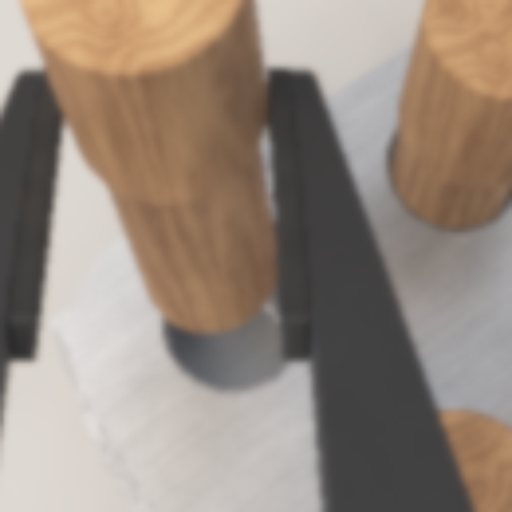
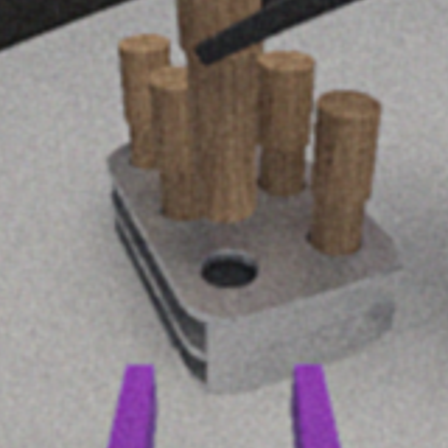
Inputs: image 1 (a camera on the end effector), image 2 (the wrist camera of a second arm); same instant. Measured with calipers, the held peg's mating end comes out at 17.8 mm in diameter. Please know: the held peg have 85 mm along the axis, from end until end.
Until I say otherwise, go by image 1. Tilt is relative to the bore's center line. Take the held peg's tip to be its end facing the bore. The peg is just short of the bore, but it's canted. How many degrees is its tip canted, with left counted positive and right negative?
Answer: -5°
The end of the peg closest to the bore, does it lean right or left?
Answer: It leans right.
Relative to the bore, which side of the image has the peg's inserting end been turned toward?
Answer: Right
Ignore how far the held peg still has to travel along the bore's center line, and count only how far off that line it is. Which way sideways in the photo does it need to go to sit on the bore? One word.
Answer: right
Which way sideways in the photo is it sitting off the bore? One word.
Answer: left
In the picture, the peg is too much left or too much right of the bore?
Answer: Too much left
